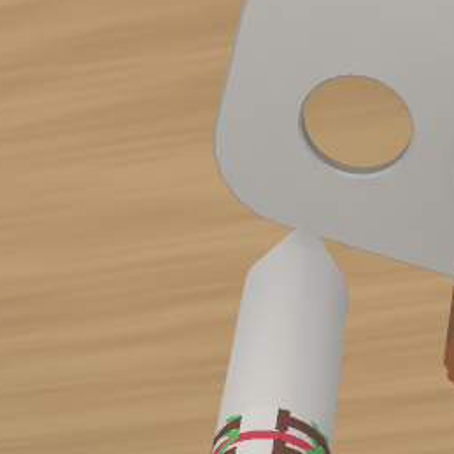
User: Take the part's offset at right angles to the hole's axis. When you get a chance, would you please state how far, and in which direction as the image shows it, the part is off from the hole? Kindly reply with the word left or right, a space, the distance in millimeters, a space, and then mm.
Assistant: left 2.4 mm
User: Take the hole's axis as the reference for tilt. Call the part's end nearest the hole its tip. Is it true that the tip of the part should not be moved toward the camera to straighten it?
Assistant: Yes
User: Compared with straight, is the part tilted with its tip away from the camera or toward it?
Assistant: It's tilted with its tip toward the camera.
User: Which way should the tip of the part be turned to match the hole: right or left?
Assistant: Right
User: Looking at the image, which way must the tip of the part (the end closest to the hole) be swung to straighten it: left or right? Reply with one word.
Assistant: right
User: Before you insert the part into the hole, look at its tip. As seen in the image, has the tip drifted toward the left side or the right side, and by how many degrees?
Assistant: The left side, 4 degrees
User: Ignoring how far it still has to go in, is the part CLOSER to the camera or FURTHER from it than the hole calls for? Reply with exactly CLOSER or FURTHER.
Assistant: CLOSER
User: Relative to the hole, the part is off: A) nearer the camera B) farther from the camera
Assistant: A
